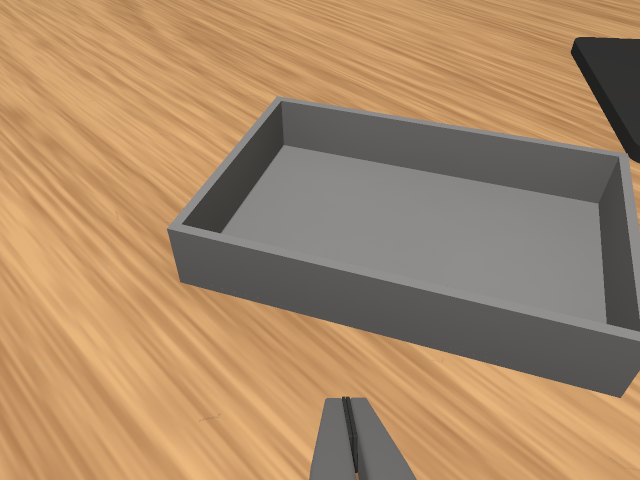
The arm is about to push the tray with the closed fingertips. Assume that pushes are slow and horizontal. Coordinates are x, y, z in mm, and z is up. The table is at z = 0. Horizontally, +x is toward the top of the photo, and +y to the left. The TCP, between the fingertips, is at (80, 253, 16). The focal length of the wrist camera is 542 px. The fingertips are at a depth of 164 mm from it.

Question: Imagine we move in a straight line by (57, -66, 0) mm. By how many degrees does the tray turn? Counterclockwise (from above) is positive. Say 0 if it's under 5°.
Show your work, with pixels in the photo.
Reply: The push goes from (345, 411) to (514, 276).
In the photo, it goes mostly right.
The center of mass is at (411, 225). Projected to the push's height, it's at (413, 213).
The push's line passes below the center of mass.
Pushing right, below the center of mass, turns it counterclockwise.
Answer: 19
